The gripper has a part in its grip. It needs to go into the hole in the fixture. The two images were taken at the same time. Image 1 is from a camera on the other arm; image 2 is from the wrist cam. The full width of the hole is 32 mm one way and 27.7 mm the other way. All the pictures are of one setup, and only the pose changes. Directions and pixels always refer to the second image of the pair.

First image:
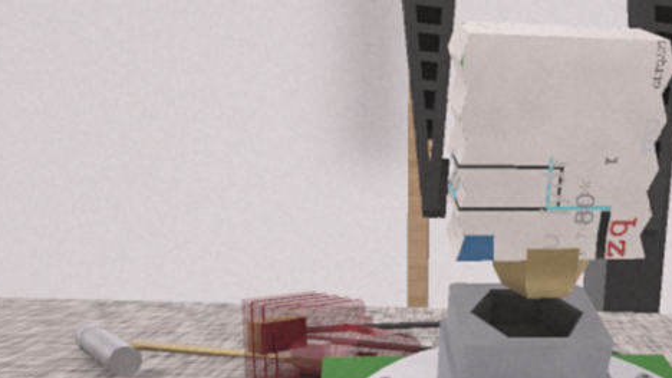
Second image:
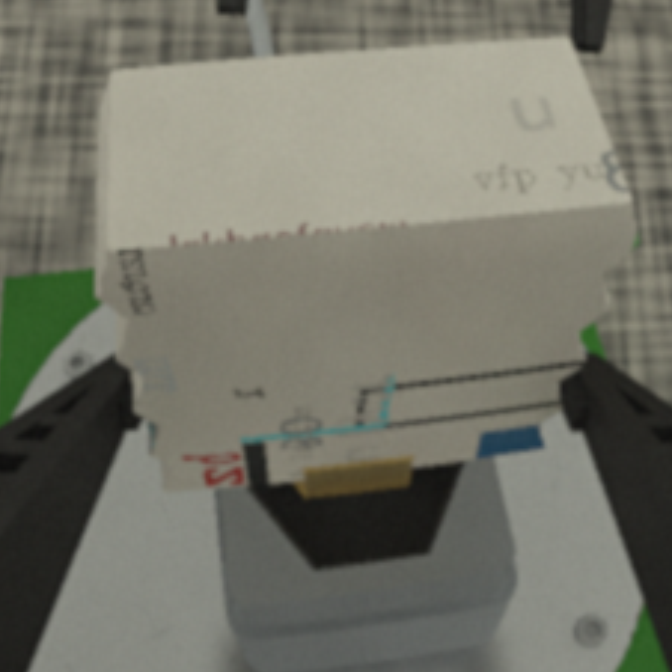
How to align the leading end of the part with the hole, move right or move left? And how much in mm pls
Right, 2 mm
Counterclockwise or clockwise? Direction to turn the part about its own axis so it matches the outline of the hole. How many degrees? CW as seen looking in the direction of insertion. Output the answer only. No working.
Counterclockwise, 0.3 degrees
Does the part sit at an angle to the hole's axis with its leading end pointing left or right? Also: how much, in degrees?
Left, 2.5 degrees
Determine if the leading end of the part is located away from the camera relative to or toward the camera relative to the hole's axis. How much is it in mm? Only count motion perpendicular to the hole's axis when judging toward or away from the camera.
Away, 2 mm
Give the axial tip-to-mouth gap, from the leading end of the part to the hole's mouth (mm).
11 mm

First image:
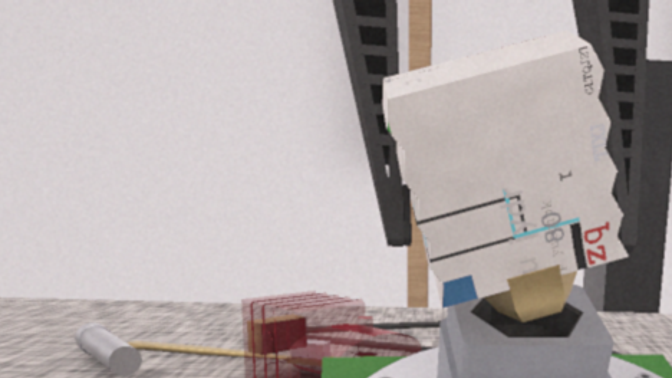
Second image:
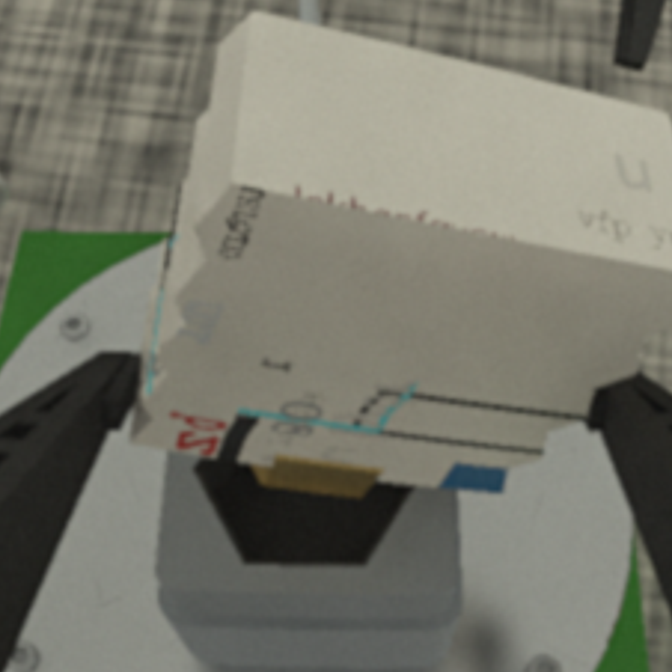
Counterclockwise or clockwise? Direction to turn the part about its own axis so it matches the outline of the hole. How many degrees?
0.0 degrees
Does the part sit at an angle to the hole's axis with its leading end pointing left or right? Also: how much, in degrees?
Left, 17.8 degrees
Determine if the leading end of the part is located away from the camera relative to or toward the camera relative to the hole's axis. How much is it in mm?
Away, 4 mm
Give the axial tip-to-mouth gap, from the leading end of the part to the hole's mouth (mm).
6 mm

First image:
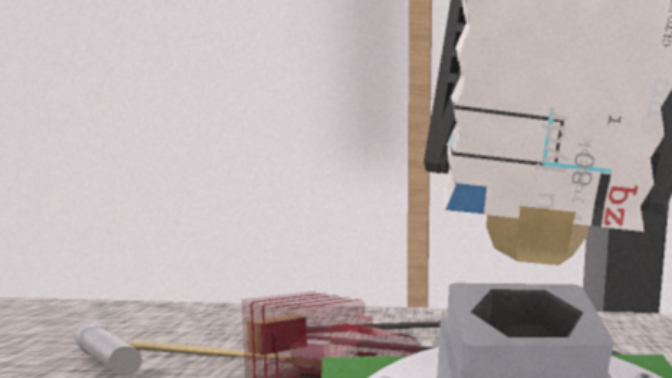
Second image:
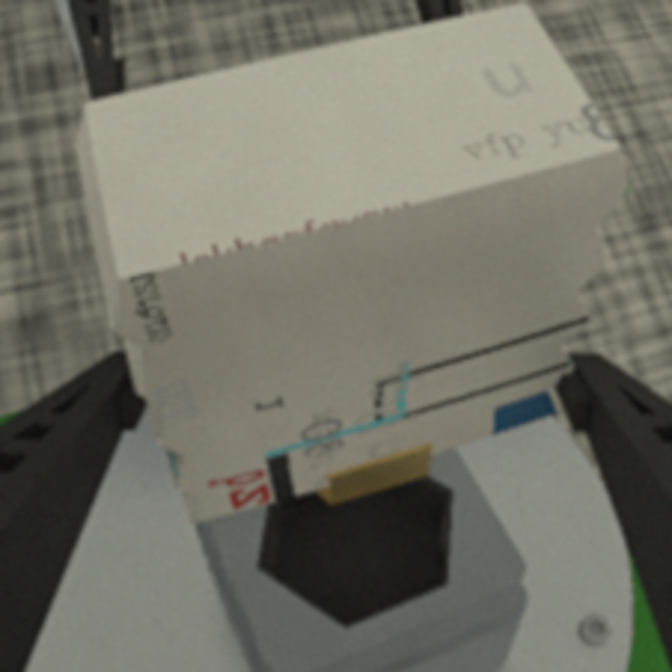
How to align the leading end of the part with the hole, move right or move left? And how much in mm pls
0 mm
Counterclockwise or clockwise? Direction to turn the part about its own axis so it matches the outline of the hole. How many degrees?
Counterclockwise, 6.3 degrees
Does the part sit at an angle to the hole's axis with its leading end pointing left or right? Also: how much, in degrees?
Right, 0.2 degrees
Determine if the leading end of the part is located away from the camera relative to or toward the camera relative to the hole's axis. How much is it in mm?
Away, 5 mm
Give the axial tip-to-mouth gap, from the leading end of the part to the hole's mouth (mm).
21 mm

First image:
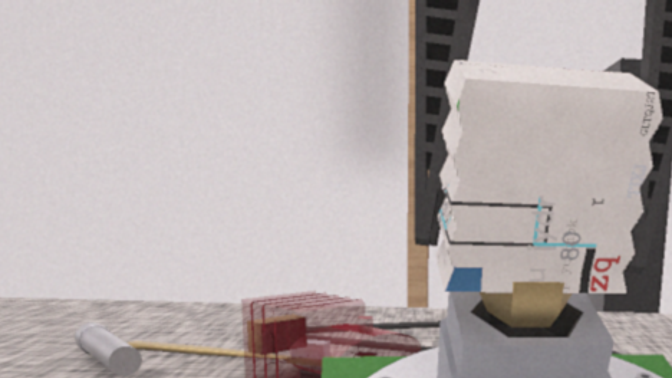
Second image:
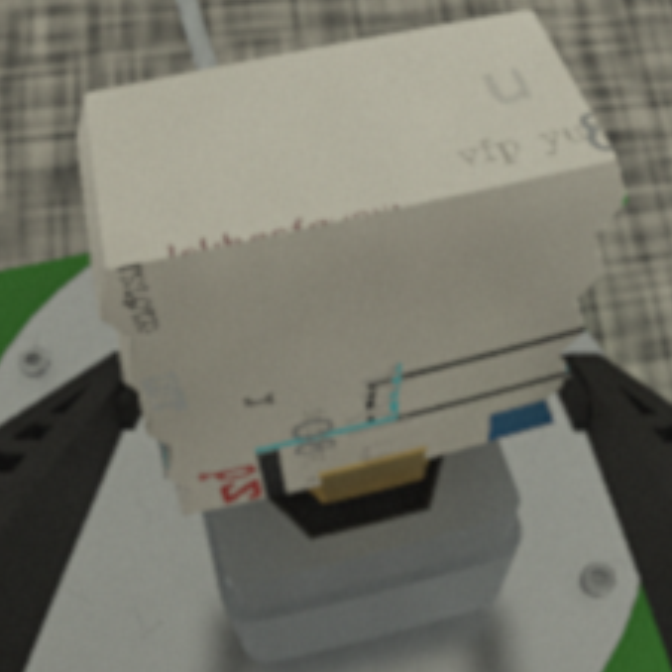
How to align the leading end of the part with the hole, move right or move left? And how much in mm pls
Left, 1 mm
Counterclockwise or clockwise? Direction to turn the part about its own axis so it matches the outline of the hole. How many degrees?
0.0 degrees
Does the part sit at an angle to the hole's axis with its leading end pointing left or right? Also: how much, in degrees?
0.0 degrees
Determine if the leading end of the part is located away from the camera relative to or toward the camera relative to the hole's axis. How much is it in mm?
0 mm
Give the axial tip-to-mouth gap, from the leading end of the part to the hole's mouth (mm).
0 mm

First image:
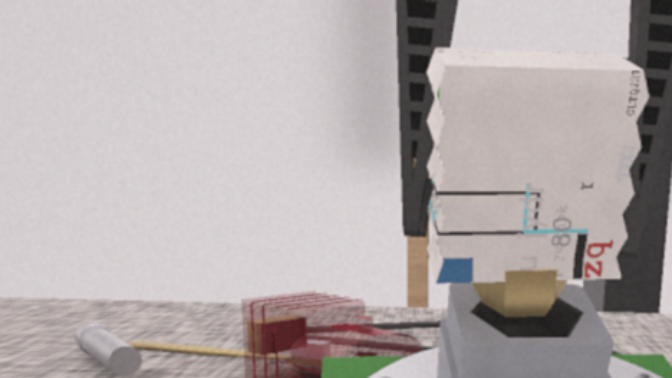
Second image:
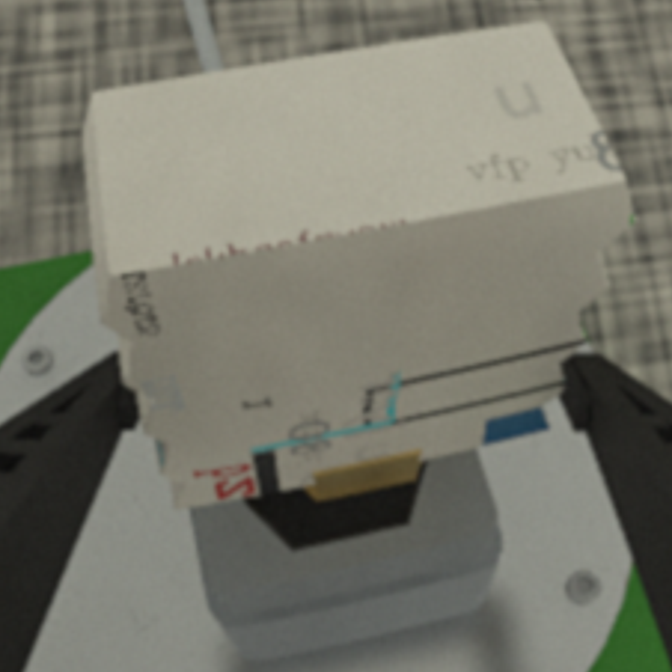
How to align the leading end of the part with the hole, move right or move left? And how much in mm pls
Left, 3 mm
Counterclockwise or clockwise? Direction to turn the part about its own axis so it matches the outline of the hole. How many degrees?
Counterclockwise, 0.1 degrees
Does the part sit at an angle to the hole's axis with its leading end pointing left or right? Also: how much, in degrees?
Left, 2.6 degrees
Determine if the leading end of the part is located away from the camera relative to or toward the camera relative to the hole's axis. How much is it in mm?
Away, 1 mm
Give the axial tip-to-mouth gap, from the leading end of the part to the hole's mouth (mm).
4 mm
